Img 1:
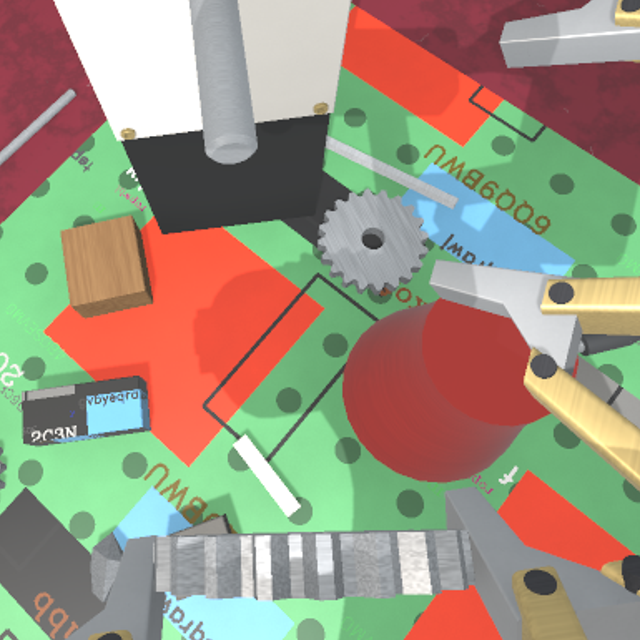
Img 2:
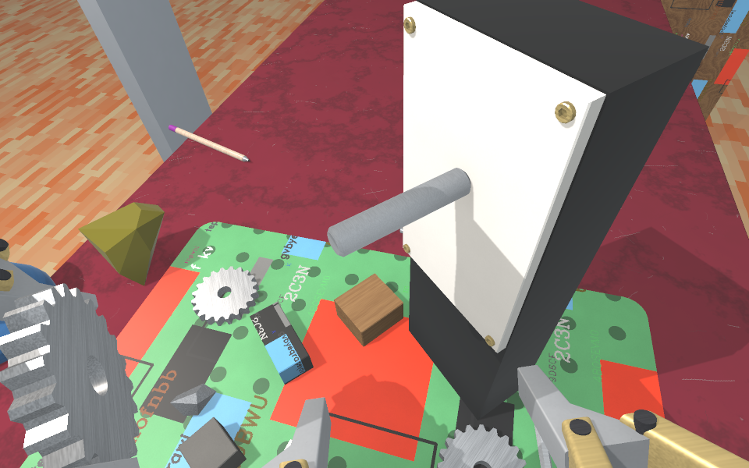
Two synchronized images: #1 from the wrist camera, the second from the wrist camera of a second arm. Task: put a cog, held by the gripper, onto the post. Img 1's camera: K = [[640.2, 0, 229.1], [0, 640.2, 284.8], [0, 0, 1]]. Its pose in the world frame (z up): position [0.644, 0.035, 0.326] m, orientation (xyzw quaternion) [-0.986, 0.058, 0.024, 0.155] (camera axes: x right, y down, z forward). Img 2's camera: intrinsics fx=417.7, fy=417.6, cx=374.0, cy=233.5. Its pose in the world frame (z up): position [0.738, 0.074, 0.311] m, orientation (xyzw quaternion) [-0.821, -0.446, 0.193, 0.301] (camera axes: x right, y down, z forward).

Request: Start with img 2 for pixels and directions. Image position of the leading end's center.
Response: (97, 375)
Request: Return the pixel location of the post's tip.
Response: (333, 243)
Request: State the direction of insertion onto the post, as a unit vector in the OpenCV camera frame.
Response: [0.85, -0.42, 0.32]
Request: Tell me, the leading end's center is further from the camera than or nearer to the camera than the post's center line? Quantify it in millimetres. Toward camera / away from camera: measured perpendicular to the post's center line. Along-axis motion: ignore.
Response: 2.8 mm nearer
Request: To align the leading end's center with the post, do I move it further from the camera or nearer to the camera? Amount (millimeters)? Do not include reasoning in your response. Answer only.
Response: 2.8 mm further
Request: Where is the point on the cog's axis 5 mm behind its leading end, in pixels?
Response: (78, 382)
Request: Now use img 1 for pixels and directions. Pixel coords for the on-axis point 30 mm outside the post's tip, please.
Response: (247, 278)
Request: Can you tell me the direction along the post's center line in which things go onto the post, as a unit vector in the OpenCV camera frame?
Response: [-0.11, -0.95, 0.31]
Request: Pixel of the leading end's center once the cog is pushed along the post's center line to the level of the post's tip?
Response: (255, 152)
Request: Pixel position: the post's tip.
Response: (232, 153)
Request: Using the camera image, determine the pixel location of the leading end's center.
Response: (307, 532)
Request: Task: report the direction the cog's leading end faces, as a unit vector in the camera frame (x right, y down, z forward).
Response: [-0.02, -0.93, 0.35]
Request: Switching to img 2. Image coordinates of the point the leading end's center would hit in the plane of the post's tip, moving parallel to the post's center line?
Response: (340, 254)
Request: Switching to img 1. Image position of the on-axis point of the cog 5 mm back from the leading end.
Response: (308, 561)
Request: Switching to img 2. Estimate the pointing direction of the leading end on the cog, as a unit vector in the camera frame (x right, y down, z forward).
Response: [0.89, -0.33, 0.31]
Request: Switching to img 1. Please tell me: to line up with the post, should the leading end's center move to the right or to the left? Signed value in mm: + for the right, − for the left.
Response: -5.2
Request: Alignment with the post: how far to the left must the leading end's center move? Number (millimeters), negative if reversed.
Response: +5.2
